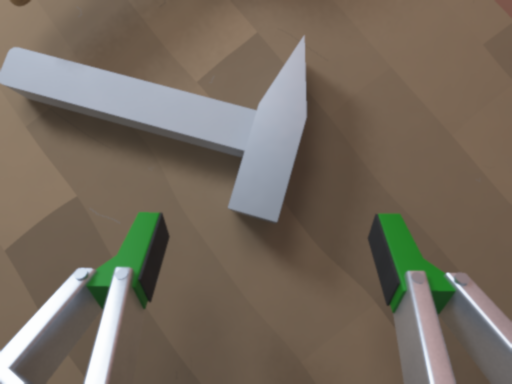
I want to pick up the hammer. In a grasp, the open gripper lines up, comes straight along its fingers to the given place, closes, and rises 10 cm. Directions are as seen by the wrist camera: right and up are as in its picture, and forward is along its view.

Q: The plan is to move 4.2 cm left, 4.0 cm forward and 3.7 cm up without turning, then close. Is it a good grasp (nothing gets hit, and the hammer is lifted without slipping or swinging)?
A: No

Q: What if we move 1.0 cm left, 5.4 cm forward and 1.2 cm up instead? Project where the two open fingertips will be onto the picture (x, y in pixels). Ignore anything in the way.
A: (173, 197) and (324, 197)

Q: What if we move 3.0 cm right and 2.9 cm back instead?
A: (226, 232) and (481, 234)
